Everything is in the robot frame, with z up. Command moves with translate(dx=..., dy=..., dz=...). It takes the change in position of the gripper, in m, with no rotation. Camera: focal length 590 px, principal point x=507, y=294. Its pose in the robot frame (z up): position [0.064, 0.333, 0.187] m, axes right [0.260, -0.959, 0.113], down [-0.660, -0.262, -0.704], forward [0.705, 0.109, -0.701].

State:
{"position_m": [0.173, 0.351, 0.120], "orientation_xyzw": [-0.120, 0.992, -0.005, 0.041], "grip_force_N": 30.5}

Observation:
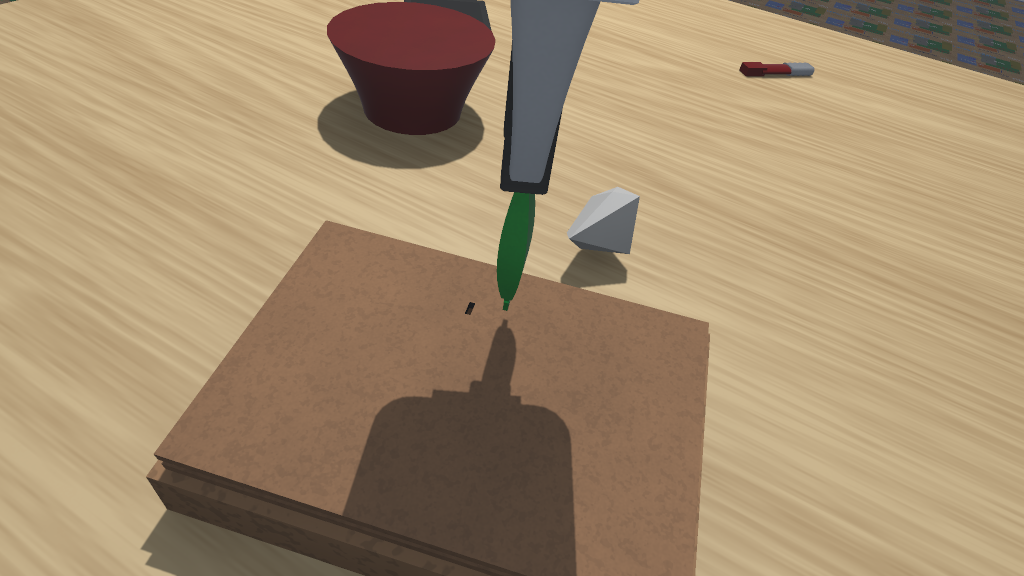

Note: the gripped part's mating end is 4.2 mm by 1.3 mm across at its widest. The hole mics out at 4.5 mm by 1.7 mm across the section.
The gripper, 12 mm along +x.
translate(dx=0.012, dy=0.000, dz=0.000)
